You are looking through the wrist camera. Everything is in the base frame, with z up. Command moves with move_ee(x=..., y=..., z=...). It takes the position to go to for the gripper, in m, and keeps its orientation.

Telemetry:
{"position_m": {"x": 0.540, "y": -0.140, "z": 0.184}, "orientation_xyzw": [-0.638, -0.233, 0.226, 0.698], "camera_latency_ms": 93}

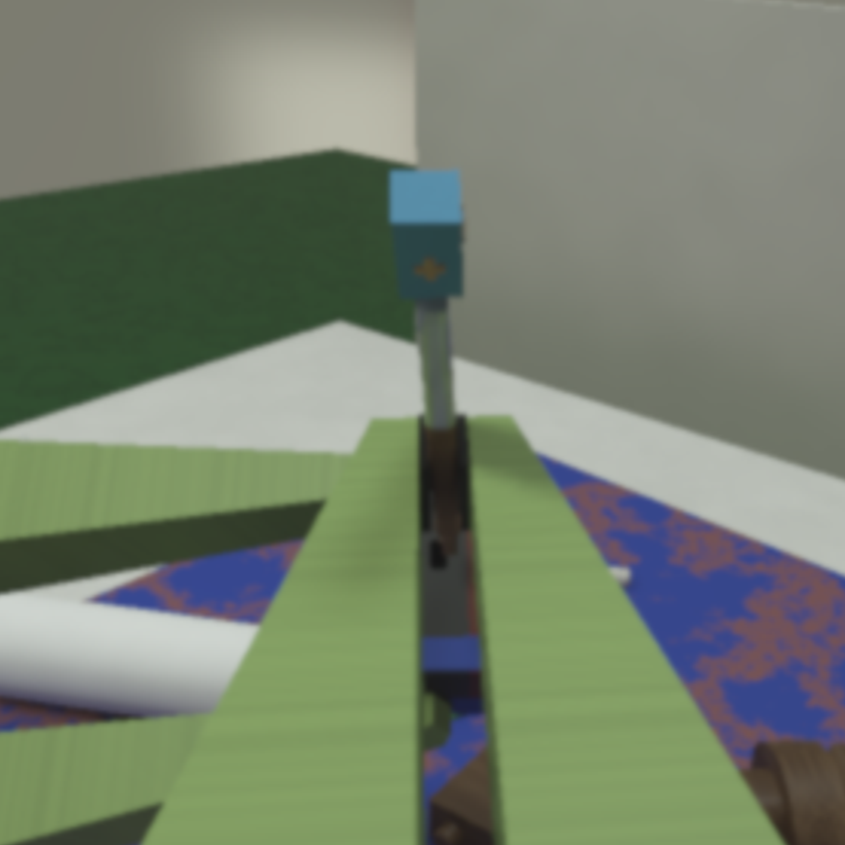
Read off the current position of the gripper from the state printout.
{"x": 0.540, "y": -0.140, "z": 0.184}
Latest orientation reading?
[-0.638, -0.233, 0.226, 0.698]
